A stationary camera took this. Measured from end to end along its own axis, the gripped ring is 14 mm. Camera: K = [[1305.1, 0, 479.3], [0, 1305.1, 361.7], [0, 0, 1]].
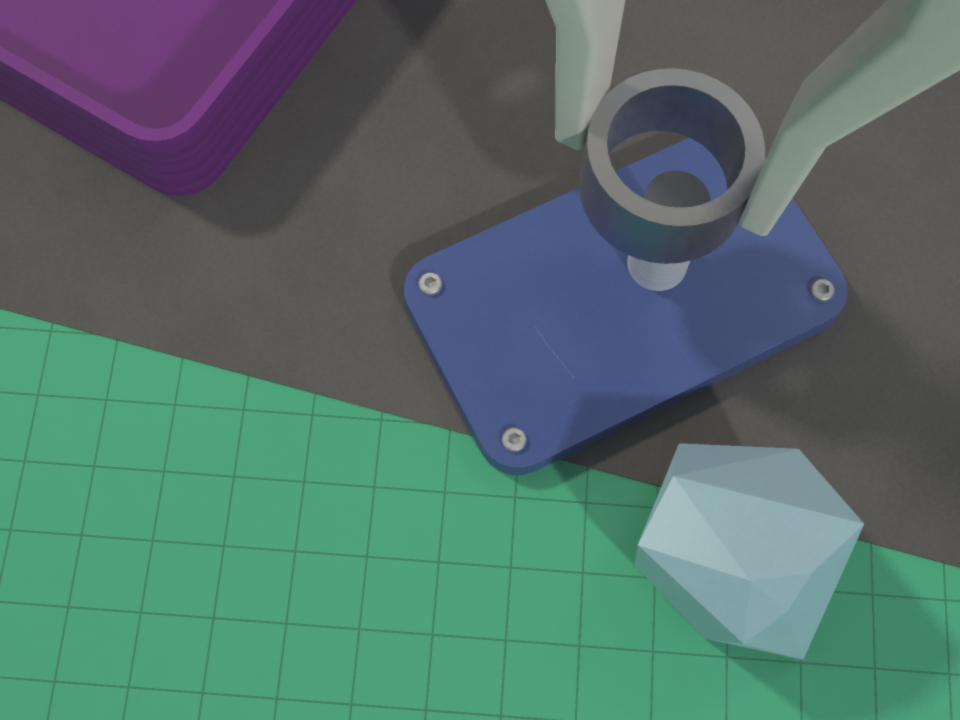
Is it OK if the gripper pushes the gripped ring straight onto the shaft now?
Yes. It's lined up and straight, so push it straight on.
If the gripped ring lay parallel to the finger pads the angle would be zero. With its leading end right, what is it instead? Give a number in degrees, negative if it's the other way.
-1
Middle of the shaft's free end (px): (677, 199)
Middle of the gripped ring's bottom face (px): (662, 188)
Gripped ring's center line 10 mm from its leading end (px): (671, 159)
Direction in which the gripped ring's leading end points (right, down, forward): [-0.02, 0.34, 0.94]
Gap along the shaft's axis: 1.2 mm
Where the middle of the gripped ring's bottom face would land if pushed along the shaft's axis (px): (661, 191)
